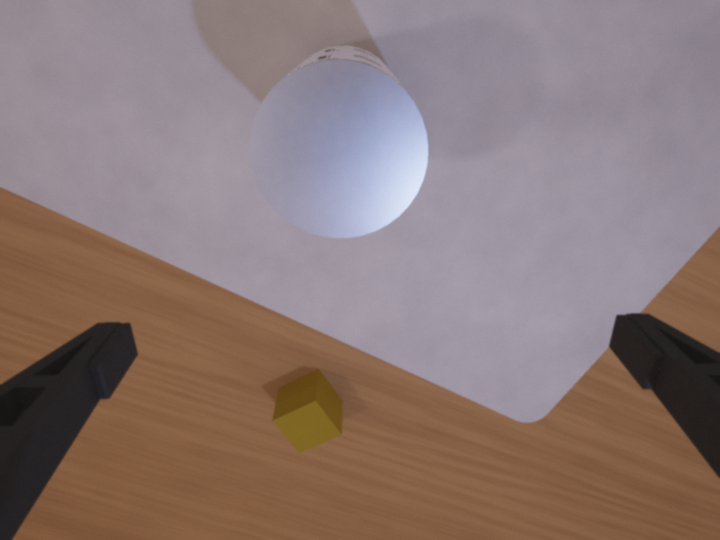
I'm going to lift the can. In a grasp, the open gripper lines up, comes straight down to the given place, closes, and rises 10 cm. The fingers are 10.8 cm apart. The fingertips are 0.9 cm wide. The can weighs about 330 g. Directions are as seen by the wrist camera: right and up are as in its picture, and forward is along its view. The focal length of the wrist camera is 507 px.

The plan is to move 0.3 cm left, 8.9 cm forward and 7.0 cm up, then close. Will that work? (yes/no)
yes

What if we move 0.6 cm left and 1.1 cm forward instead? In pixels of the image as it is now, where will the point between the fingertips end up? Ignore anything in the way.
(348, 328)

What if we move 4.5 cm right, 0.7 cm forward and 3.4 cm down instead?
(560, 471)

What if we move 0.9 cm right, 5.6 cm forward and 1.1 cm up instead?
(394, 280)

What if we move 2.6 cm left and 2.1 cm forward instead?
(276, 324)

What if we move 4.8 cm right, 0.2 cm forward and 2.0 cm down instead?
(581, 419)

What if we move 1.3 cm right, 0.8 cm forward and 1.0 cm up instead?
(426, 290)

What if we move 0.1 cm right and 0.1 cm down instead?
(378, 336)

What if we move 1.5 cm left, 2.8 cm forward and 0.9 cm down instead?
(317, 355)
